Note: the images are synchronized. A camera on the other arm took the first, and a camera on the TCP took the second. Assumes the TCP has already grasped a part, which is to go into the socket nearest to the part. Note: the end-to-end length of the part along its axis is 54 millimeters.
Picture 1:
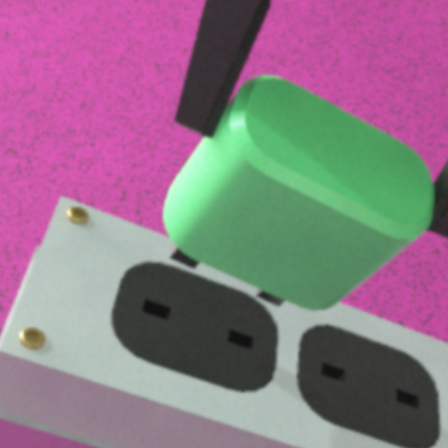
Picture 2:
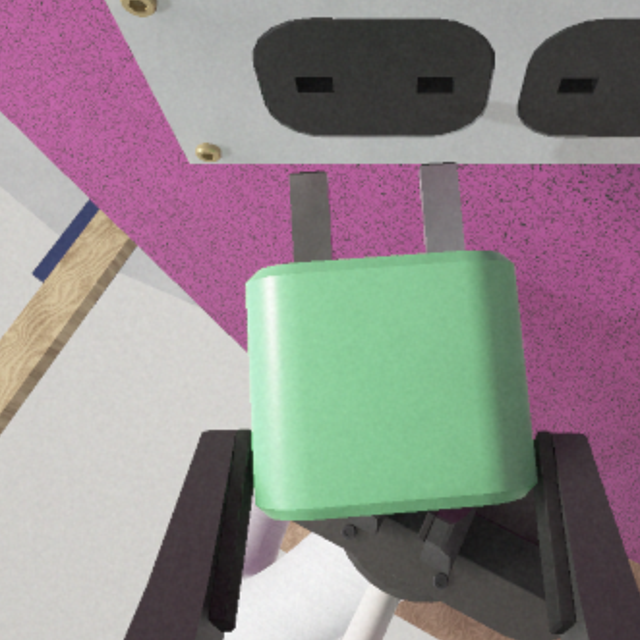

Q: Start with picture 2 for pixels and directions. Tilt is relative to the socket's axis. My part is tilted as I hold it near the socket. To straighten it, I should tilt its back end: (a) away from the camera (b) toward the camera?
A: b

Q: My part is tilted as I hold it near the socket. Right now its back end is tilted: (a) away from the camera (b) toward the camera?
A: a

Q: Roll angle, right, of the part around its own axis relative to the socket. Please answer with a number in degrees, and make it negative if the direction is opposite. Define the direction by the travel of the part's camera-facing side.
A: +0.6
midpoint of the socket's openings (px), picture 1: (199, 324)
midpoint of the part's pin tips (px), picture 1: (226, 277)
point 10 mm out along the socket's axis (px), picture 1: (214, 298)
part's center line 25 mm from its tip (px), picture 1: (273, 226)
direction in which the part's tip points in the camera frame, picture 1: [-0.49, 0.39, 0.78]
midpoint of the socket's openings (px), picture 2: (375, 85)
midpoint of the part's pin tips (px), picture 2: (373, 169)
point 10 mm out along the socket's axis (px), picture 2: (374, 131)
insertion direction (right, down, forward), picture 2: [0.00, -0.91, 0.42]
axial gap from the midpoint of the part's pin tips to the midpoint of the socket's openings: 0.0179 m
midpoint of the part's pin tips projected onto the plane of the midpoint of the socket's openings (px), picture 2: (375, 85)
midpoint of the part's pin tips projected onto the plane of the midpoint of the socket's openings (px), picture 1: (199, 324)
